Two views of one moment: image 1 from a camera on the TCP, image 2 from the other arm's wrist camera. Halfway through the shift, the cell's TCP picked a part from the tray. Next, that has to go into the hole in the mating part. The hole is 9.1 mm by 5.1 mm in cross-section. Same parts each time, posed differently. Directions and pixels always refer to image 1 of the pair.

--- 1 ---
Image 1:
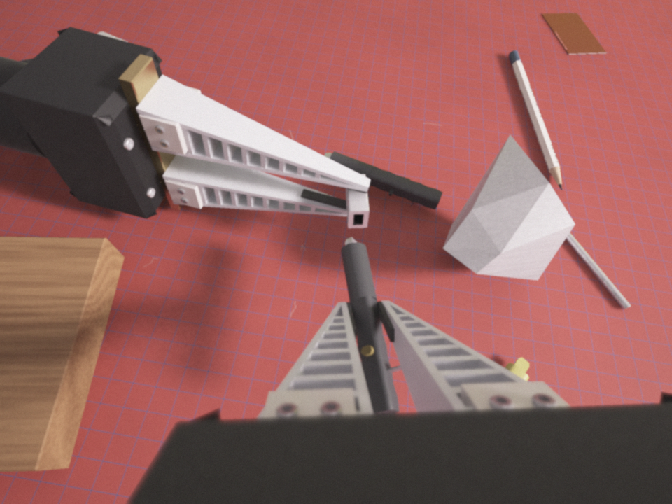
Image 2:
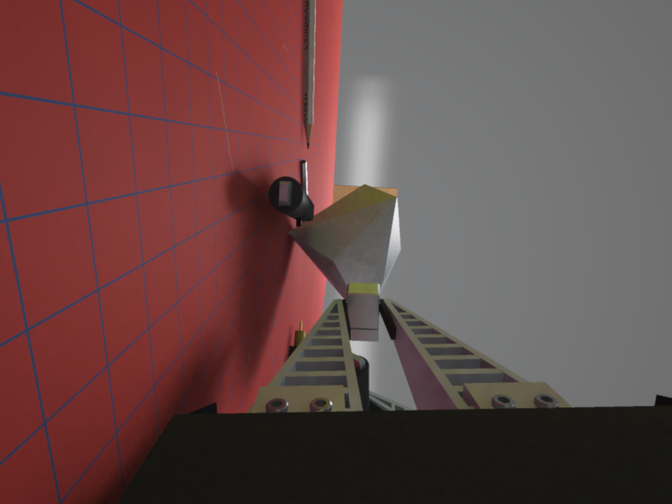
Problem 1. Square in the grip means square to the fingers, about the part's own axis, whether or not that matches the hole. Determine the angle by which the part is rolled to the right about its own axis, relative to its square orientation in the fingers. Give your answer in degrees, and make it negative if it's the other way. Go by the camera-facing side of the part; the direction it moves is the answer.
-30

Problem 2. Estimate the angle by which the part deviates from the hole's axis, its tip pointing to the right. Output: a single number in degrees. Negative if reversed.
-6
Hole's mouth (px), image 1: [358, 219]
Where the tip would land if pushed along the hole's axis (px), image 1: [350, 223]

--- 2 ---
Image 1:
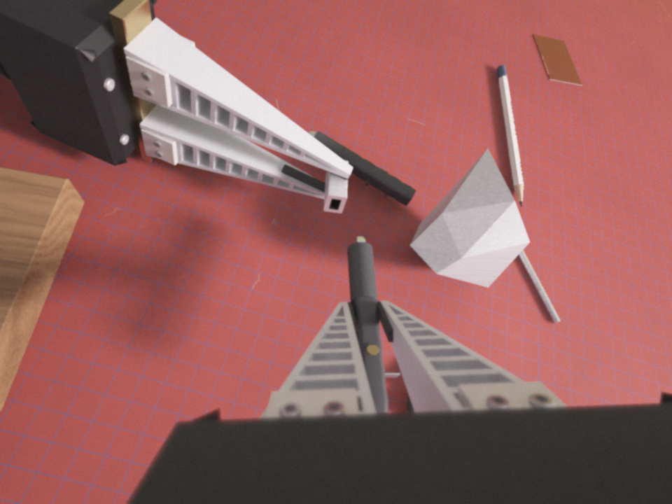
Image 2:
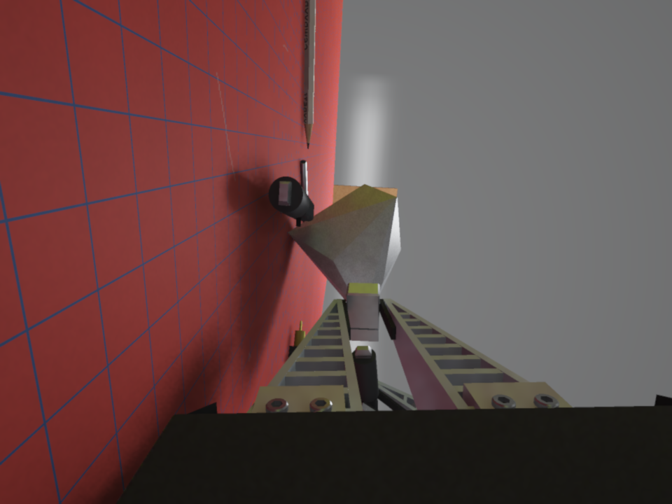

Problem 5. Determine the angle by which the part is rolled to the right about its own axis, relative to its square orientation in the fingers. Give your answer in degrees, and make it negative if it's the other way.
10

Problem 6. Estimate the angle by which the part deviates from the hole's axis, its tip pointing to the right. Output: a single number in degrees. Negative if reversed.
-4
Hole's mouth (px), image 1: [335, 204]
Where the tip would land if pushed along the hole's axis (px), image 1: [359, 208]

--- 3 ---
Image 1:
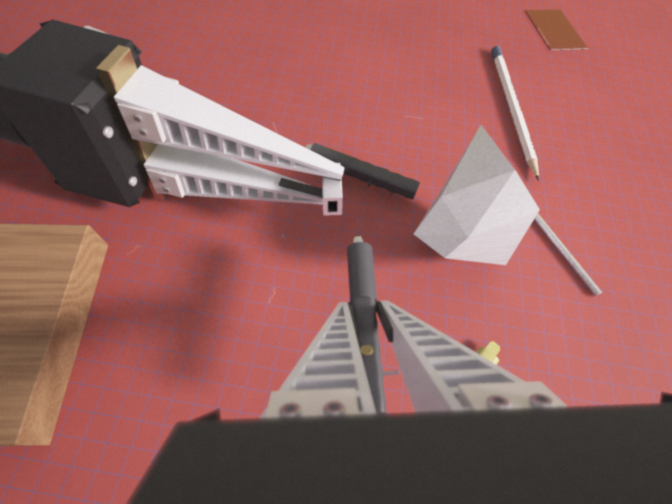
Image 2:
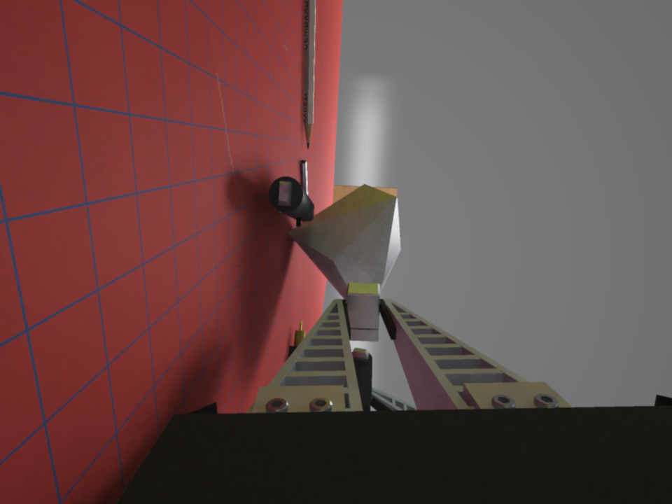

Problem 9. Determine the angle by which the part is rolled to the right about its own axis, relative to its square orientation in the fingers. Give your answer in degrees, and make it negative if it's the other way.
-11

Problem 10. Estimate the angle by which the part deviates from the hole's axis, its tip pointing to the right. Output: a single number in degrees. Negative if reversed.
0
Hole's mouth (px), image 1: [332, 206]
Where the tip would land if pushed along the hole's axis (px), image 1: [355, 208]

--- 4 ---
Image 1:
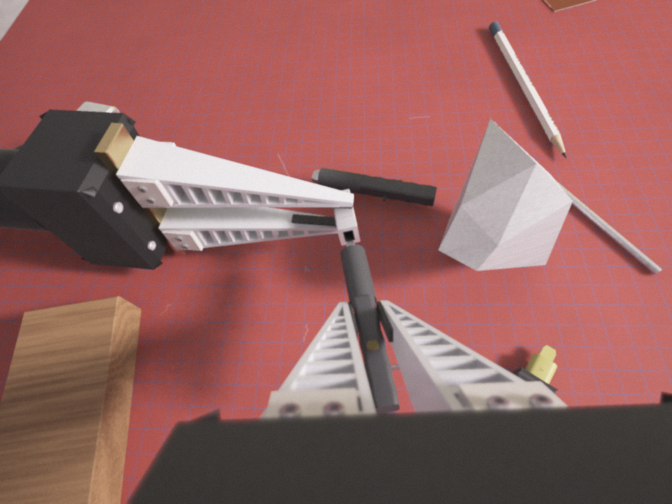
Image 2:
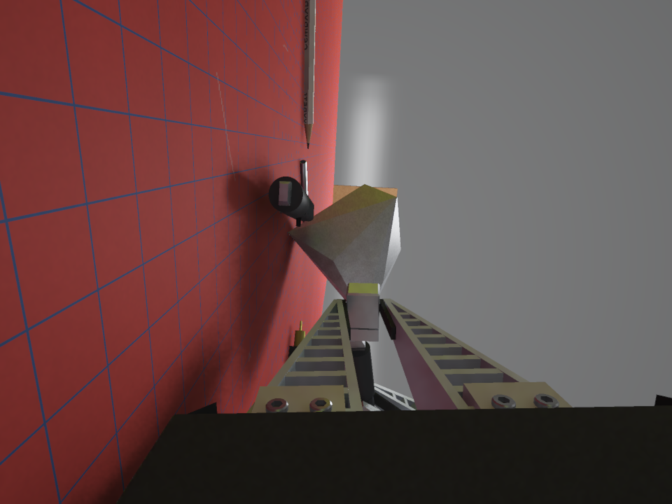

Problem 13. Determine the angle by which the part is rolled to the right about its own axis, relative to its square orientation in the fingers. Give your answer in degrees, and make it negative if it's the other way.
-10

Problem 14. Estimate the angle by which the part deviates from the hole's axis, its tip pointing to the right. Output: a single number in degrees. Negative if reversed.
-1
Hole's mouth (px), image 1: [349, 236]
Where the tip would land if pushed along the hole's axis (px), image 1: [349, 240]

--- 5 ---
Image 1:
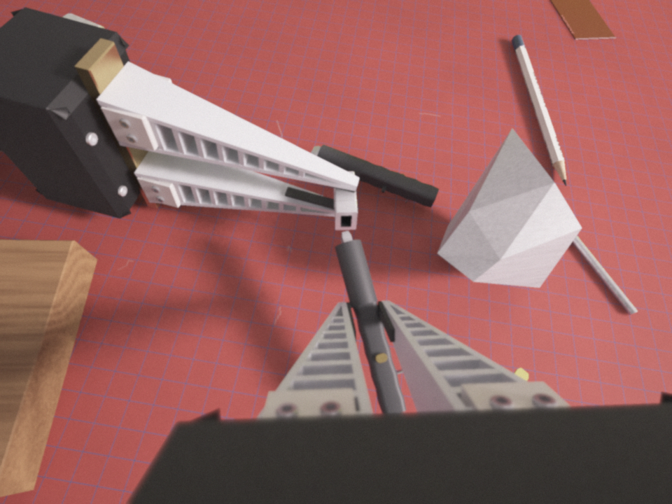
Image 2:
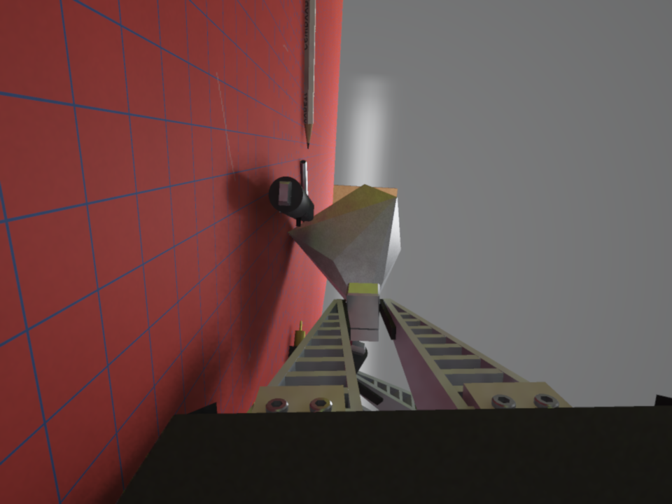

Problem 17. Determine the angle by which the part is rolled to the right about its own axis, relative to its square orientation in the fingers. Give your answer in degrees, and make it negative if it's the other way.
2

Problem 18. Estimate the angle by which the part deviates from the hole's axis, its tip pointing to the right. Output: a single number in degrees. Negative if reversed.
-12
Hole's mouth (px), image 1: [346, 221]
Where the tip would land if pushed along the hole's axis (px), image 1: [344, 224]
